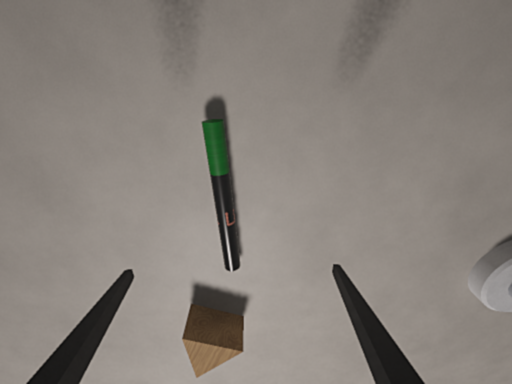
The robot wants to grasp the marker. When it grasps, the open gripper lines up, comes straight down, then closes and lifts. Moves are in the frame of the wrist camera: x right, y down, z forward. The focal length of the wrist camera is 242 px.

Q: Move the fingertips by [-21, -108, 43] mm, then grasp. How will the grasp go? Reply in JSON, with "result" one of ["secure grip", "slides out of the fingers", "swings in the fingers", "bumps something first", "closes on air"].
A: {"result": "closes on air"}
